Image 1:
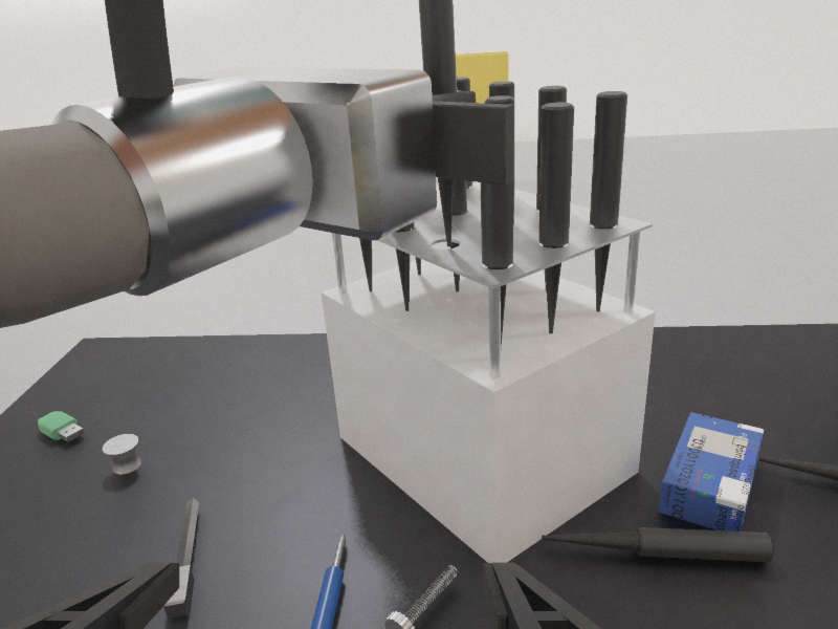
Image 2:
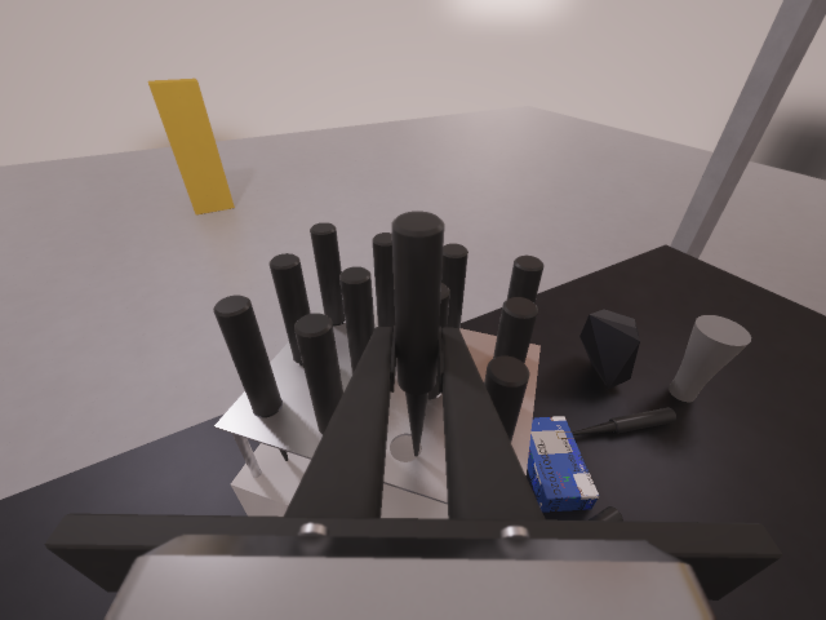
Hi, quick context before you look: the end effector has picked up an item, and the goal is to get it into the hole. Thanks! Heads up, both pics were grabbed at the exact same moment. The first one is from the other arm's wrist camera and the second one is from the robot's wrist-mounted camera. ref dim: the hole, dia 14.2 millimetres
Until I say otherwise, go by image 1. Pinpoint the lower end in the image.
[449, 246]
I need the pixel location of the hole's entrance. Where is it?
[445, 244]
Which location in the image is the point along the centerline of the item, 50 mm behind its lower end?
[443, 137]
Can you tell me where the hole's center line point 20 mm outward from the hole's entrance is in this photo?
[443, 203]
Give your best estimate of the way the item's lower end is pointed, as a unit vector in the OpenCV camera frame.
[0.07, 0.89, 0.45]
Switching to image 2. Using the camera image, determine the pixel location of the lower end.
[416, 454]
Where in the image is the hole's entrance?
[405, 447]
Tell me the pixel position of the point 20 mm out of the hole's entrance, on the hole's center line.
[405, 419]
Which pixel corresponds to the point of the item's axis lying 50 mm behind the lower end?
[416, 376]
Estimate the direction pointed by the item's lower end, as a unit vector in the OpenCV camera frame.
[-0.01, 0.78, 0.62]
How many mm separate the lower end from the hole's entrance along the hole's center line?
1.1 mm
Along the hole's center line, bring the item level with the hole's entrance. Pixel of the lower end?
[416, 456]
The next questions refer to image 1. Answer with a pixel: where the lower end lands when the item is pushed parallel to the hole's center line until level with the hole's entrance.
[449, 248]
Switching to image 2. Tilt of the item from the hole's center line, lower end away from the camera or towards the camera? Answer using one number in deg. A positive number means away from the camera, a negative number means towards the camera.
1
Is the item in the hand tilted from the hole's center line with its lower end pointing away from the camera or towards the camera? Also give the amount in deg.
away, 1°
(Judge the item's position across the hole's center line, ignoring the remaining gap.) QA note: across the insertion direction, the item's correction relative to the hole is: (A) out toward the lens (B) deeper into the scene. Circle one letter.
B
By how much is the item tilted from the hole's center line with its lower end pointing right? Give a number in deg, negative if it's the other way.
0
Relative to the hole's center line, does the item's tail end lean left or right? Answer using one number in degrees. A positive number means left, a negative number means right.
0
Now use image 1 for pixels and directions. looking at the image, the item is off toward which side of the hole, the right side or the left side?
the right side
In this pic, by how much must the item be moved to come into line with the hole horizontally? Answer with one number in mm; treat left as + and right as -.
+1.6 mm
